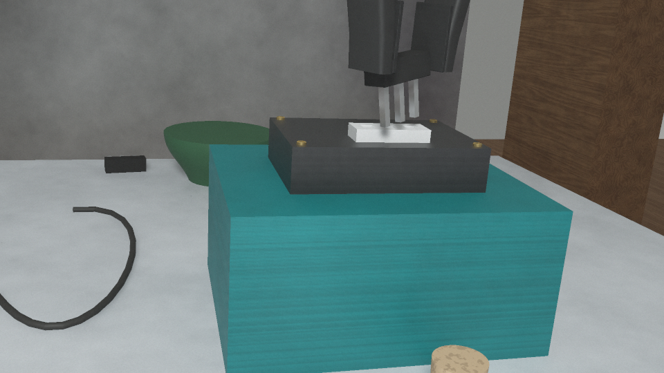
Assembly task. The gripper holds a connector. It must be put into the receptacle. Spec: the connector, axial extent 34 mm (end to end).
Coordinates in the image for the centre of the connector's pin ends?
(400, 121)

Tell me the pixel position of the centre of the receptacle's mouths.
(389, 126)

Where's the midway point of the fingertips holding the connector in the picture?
(402, 70)

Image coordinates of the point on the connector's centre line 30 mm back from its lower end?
(397, 62)

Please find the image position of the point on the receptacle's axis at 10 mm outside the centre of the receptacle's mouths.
(391, 107)

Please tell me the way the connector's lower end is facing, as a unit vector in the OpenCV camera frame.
[0.07, 0.95, 0.31]

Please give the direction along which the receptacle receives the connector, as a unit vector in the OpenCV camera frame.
[-0.06, 0.96, 0.28]

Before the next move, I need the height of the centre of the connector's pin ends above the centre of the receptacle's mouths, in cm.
0.50 cm

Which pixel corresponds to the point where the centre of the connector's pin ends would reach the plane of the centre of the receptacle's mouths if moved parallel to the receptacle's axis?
(399, 131)

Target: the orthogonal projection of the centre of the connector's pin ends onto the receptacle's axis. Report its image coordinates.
(390, 117)

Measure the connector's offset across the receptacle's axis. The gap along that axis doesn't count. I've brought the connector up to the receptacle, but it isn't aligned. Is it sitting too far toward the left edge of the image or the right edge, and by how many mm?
The right edge, 5.2 mm

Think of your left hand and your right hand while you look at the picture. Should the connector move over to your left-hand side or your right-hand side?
It should move over to the left-hand side.

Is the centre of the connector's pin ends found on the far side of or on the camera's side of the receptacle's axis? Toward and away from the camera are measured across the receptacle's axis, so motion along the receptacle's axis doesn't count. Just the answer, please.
camera's side

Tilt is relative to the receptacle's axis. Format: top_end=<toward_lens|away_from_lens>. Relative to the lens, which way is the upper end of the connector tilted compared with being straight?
top_end=toward_lens

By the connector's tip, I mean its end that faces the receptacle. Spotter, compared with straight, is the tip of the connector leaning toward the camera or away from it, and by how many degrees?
Away from the camera, 3°

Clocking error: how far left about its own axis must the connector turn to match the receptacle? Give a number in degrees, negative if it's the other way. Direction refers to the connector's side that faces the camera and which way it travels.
33

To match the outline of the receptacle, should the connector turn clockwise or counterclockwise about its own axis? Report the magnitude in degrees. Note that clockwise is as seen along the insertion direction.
clockwise, 33 deg

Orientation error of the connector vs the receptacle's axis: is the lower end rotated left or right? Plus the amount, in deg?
right, 7 deg

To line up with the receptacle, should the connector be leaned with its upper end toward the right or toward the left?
Its upper end should be leaned toward the right.

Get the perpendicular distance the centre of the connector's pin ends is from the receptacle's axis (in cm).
1.12 cm
